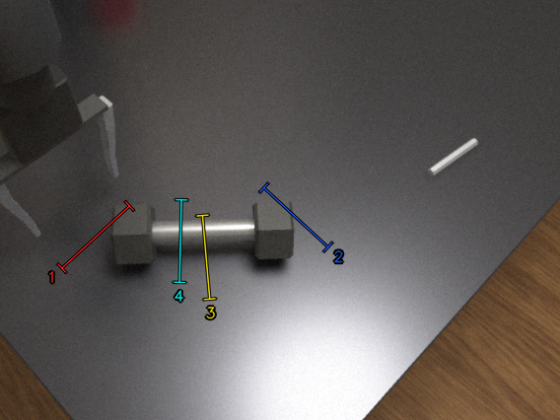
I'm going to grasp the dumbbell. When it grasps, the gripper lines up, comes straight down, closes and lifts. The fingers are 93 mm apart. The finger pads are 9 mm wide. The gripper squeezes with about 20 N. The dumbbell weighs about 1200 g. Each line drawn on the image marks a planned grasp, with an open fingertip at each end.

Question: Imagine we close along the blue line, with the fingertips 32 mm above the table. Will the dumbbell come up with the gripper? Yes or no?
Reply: No
